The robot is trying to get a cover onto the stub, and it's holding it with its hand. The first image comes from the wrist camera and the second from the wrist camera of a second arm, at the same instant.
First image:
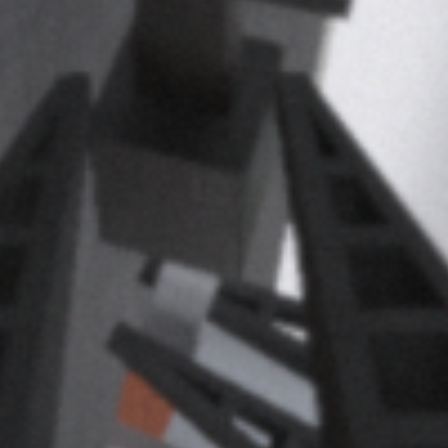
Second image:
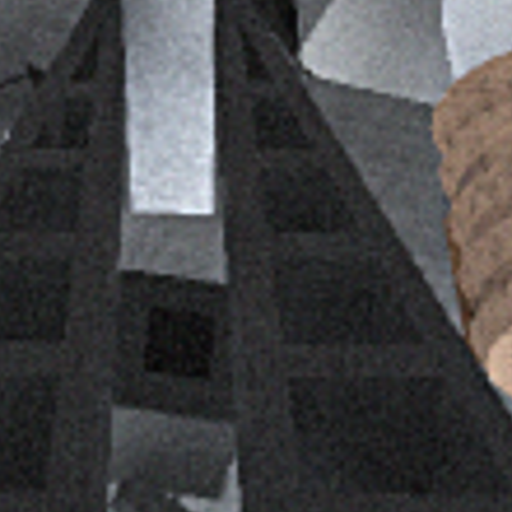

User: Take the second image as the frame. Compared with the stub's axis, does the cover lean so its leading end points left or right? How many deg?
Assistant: Right, 5.3°
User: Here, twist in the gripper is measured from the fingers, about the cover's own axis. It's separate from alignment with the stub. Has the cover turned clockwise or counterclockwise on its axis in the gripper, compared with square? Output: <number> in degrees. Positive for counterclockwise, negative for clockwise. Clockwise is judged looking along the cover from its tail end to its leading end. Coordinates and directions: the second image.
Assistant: -17.8
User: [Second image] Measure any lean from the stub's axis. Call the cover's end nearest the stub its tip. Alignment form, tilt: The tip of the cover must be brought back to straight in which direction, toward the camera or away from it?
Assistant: The tip must be brought back 9.0° away from the camera.
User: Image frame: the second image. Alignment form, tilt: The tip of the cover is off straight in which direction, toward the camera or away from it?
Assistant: The tip is off straight by 9.0° toward the camera.
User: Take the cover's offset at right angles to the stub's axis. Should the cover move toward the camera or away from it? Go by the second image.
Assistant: toward
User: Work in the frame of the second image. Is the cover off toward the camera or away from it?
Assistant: away
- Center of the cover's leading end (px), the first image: [188, 199]
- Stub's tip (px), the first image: [184, 289]
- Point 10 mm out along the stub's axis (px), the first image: [192, 265]
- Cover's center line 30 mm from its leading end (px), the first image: [187, 39]
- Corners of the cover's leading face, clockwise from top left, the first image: [143, 123], [276, 159], [239, 285], [95, 242]
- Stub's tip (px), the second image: [173, 182]
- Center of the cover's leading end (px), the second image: [179, 342]
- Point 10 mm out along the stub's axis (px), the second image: [175, 246]
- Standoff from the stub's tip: 3.05 cm
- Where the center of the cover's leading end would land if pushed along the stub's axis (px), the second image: [176, 161]
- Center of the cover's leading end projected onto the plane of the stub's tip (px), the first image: [166, 282]
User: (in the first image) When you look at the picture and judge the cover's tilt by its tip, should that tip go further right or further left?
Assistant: The tip should go further left.
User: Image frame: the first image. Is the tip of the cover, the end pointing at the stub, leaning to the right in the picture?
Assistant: Yes
